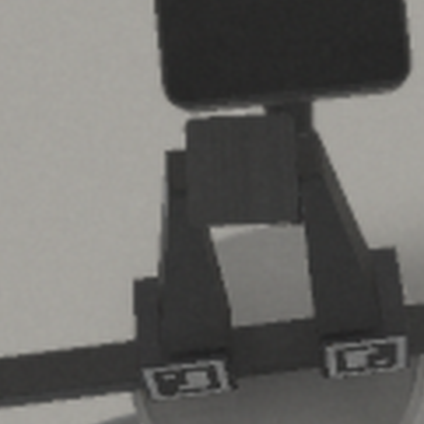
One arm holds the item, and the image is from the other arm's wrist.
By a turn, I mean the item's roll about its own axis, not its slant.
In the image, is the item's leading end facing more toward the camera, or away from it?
toward
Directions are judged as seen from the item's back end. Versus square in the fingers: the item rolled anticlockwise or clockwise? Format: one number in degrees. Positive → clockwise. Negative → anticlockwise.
-4
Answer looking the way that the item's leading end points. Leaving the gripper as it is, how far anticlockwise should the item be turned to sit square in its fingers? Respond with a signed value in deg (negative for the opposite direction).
-4
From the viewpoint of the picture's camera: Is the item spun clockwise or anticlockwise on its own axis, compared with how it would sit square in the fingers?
clockwise
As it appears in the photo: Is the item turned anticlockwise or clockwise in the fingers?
clockwise
